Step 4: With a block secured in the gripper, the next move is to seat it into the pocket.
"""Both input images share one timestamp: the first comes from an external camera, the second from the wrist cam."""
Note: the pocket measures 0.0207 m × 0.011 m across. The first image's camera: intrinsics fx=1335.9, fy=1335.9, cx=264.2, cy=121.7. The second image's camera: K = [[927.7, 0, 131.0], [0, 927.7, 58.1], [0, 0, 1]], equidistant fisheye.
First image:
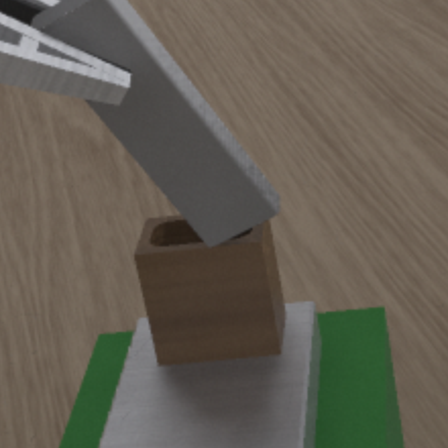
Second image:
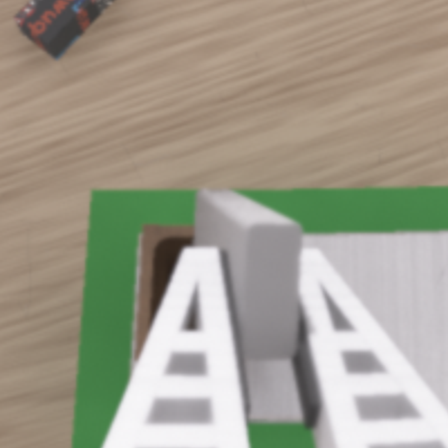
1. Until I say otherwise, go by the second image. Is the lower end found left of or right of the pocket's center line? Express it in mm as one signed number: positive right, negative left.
8.9
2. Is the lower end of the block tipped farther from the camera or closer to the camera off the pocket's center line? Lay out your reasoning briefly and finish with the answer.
Lower end at (213, 234)
50 mm back along its center line: (262, 283)
If it were straight, that would be at (181, 126)
The difference has a component of 163.9 px closer to the camera
At about 7.6 px/mm, that's 163.9 / 7.6 = 21.6 mm
Its tail end leans asin(21.6 / 50) = 26° that way, so its lower end points farther from the camera
Answer: Farther
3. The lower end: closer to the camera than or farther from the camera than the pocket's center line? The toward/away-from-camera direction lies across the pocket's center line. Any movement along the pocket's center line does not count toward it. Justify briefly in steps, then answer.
The second image: lower end at (213, 234), pocket at (181, 292)
The first image: lower end at (243, 220), pocket at (201, 229)
Let g be the gap along the axis, d the offset away from the second image's camera, and s the offset to the right in the second image
s ≈ 8.9 mm
In the second image it looks 6.4 mm out along the axis: 0.24 g + 0.96 d - 0.11 s = 6.4
In the first image it looks 0.1 mm out along the axis: 0.9 g + 0.08 d - 0.43 s = 0.1
Solving: g = 3.8 mm, d = 6.7 mm
Answer: Farther
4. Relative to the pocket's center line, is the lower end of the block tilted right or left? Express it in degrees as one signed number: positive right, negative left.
-3
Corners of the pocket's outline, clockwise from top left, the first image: (155, 222), (255, 211), (250, 237), (146, 248)
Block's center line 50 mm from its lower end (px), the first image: (89, 31)
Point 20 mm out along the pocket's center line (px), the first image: (183, 138)
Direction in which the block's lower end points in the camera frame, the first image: [0.53, 0.70, 0.48]
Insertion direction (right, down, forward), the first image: [0.16, 0.91, 0.38]
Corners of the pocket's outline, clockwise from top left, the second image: (154, 236), (214, 236), (210, 349), (147, 348)
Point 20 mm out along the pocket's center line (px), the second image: (167, 264)
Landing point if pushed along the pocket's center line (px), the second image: (214, 240)
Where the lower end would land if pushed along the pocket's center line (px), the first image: (246, 238)
